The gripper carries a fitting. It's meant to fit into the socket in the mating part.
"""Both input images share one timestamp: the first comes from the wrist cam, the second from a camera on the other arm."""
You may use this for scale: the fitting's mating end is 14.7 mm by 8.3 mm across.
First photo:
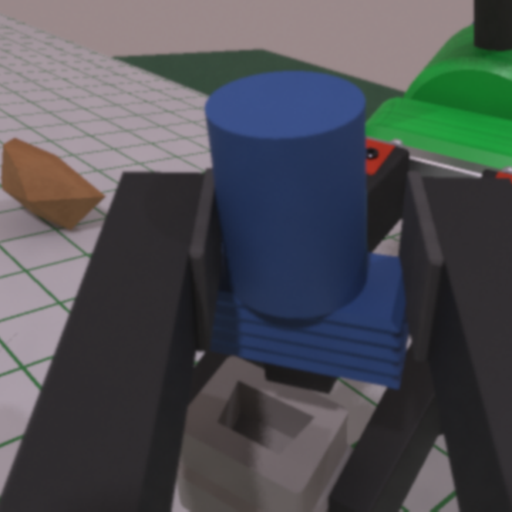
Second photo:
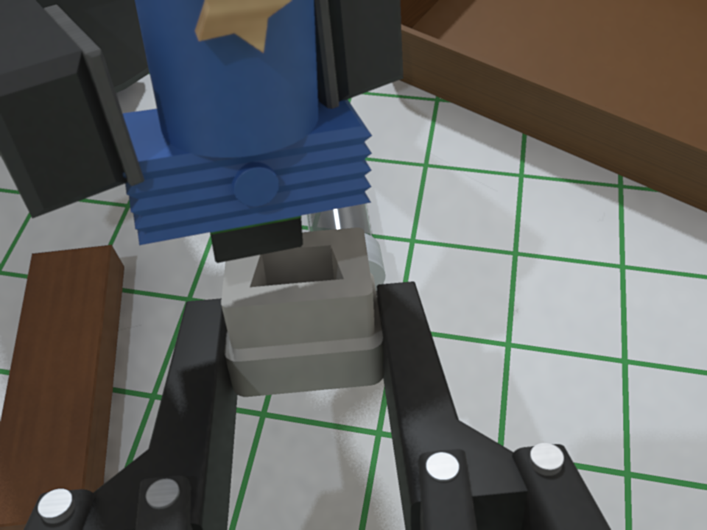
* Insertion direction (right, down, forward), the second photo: [0.05, 0.76, 0.64]
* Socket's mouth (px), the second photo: (296, 265)
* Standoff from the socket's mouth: 10.6 mm
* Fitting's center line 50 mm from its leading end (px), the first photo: (285, 126)
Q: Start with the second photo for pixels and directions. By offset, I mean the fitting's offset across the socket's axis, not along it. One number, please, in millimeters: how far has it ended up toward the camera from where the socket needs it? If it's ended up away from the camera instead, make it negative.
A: +4.8 mm
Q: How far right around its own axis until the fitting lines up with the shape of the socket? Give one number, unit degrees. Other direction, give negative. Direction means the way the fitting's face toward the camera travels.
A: -13
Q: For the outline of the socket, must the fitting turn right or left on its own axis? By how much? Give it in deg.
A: Left, 13°
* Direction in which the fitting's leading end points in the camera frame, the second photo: [0.00, 0.77, 0.64]
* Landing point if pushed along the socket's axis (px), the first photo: (304, 410)
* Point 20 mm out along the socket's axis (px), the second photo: (284, 173)
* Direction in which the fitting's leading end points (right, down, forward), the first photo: [0.10, 0.88, 0.47]
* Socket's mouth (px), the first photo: (261, 417)
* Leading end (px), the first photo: (303, 370)
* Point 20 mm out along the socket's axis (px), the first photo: (257, 340)
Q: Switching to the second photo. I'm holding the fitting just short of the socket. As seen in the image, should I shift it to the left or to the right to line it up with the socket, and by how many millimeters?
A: To the right, 6.5 mm
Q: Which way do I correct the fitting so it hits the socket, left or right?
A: right
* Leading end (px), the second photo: (255, 241)
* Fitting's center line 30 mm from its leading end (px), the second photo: (235, 74)
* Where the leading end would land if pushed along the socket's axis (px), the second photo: (263, 287)
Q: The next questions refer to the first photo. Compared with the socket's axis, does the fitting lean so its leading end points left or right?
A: Right
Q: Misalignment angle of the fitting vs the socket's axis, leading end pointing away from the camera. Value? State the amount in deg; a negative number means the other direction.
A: -1
